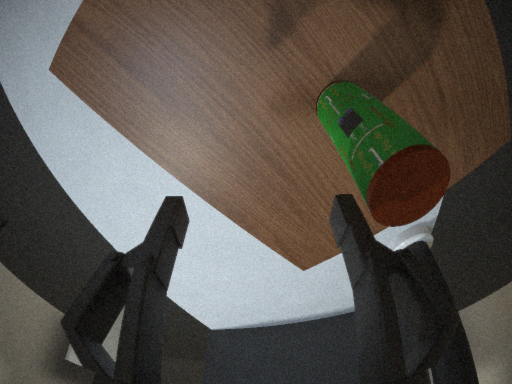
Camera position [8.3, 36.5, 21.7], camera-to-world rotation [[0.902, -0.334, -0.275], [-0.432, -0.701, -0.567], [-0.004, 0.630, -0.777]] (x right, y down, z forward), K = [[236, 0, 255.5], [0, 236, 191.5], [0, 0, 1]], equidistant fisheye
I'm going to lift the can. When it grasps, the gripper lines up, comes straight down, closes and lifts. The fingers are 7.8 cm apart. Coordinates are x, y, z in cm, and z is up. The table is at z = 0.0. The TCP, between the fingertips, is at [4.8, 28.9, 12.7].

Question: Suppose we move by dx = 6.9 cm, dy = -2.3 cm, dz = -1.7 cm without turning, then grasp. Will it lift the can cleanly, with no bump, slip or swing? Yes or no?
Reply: Yes

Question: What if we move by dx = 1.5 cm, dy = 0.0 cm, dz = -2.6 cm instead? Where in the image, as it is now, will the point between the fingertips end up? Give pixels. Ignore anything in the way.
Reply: [281, 170]

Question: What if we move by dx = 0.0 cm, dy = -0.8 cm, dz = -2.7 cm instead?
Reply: [264, 187]
